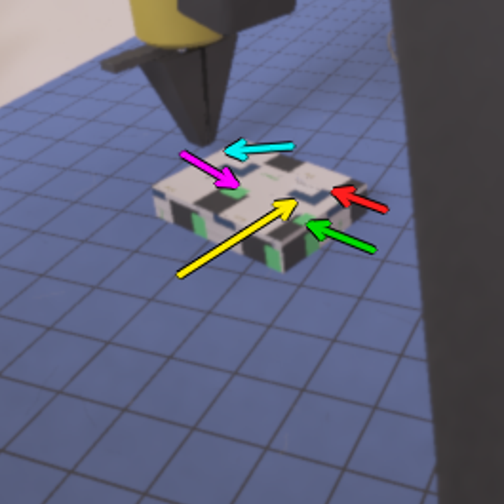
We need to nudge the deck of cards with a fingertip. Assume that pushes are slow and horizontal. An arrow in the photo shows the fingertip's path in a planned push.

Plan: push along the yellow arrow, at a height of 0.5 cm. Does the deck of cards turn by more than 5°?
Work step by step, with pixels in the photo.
The push goes from [179, 275] to [292, 202].
In the photo, it goes mostly right.
The center of mass is at [260, 200]. Projected to the push's height, it's at [261, 206].
The push's line passes below the center of mass.
Pushing right, below the center of mass, turns it counterclockwise.
Answer: Yes.
